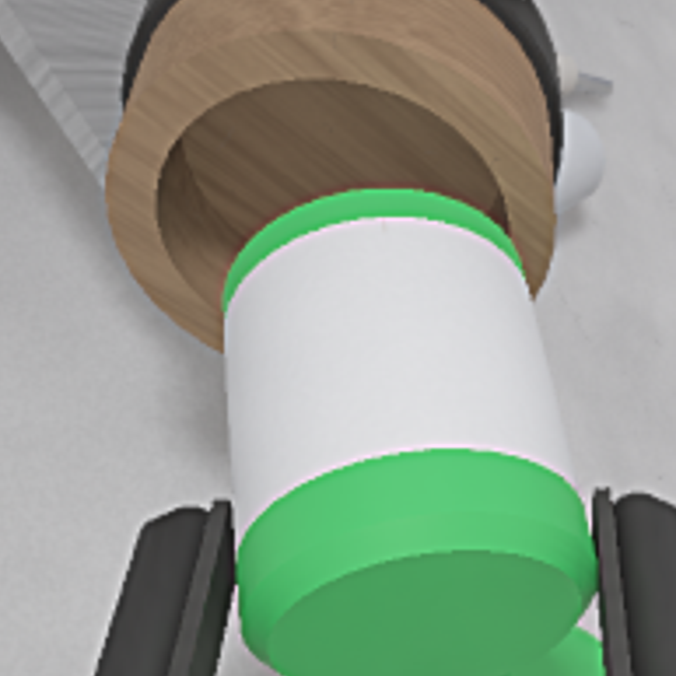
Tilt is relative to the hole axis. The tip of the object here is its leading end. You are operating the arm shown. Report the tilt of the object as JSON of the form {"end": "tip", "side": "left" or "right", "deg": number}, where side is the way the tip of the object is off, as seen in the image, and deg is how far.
{"end": "tip", "side": "left", "deg": 10}
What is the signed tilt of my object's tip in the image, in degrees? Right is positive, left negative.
-10°
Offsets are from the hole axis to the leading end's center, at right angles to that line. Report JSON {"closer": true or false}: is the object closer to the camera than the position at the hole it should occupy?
{"closer": false}
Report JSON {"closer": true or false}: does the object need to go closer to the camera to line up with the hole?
{"closer": true}
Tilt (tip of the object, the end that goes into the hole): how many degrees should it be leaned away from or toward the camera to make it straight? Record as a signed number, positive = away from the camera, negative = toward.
4°
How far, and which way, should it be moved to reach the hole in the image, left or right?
4.4 mm left
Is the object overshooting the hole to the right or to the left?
right
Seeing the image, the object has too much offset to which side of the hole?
The right
